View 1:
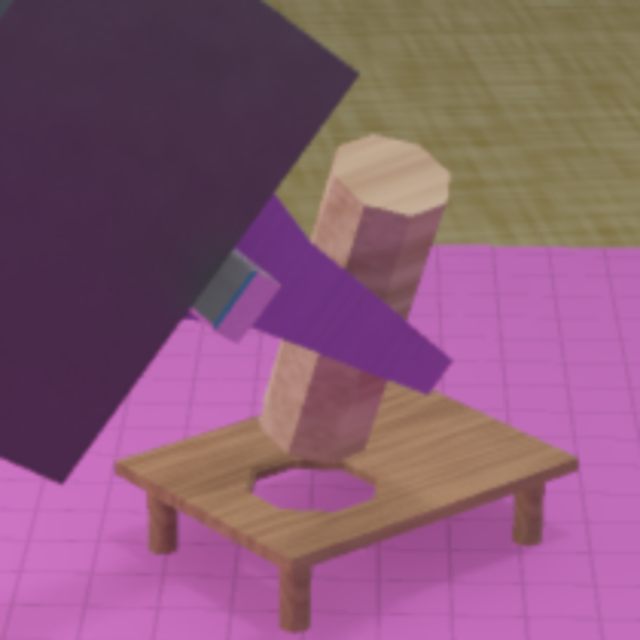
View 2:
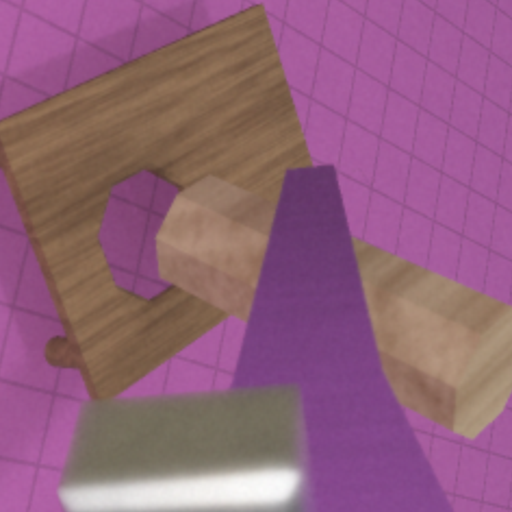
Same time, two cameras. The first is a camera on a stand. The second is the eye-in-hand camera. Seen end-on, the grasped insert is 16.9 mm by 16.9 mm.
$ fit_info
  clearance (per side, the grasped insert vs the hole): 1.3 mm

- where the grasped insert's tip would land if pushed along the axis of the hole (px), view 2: (153, 233)
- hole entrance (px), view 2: (154, 234)
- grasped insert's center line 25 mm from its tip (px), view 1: (350, 306)
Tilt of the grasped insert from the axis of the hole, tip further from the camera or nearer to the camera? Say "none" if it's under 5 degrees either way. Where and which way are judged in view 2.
nearer
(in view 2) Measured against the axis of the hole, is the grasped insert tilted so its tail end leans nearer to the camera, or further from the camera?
further
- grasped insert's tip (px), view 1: (314, 423)
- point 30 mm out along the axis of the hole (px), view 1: (316, 306)
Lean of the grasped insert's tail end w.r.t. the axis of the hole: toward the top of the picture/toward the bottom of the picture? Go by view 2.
down
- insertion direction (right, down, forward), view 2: [-0.69, 0.03, 0.73]
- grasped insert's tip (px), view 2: (197, 232)
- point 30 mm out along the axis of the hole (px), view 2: (294, 229)
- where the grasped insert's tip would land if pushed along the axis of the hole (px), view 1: (313, 481)
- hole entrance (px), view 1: (314, 481)
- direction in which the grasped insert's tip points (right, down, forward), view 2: [-0.73, -0.34, 0.60]
